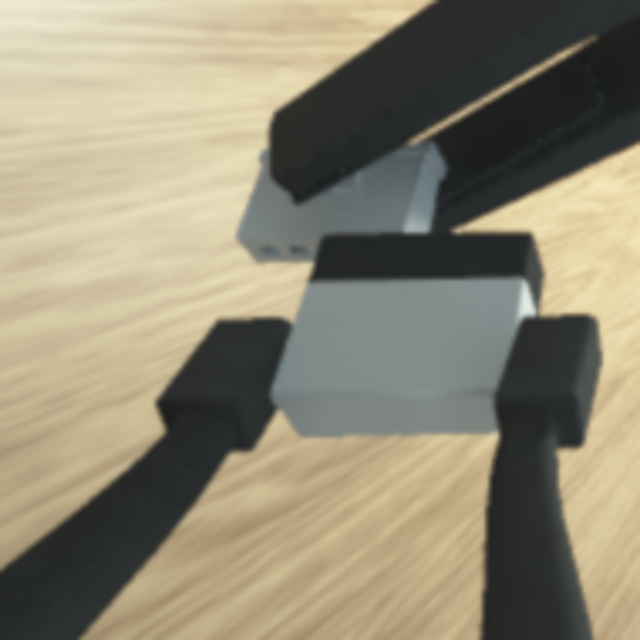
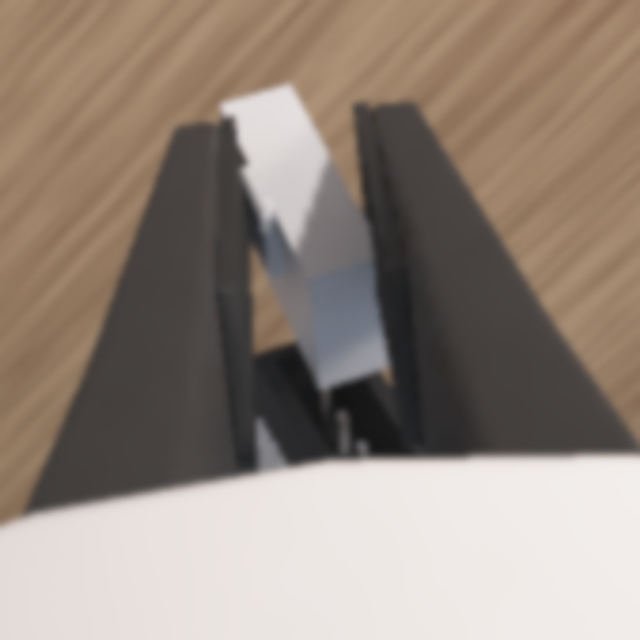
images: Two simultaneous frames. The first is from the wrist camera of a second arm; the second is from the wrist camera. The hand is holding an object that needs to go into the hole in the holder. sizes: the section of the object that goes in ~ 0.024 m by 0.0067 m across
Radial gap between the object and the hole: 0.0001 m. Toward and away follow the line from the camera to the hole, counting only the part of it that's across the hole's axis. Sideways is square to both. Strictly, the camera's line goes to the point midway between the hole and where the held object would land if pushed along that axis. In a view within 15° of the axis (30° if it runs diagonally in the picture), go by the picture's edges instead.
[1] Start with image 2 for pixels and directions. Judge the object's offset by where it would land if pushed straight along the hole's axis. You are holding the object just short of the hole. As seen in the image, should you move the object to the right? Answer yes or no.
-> Yes
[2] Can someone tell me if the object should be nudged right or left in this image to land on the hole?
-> It should be nudged right.
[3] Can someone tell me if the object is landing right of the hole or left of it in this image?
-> It's landing left of it.
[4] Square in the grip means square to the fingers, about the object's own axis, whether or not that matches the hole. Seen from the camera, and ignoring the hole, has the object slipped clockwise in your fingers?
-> No
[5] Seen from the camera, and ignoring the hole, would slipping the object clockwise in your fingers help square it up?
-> Yes
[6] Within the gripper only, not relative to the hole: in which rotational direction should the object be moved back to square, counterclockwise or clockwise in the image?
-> Clockwise
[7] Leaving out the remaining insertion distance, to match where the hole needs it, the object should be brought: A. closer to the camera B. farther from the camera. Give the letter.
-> A
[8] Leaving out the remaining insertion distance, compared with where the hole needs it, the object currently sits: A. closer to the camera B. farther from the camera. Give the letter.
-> B
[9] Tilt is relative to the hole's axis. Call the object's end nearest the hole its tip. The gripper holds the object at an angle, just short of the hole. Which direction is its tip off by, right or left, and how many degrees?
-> Right, 2.8 degrees
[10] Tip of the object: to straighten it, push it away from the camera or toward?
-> Toward
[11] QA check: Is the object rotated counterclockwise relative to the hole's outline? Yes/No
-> No
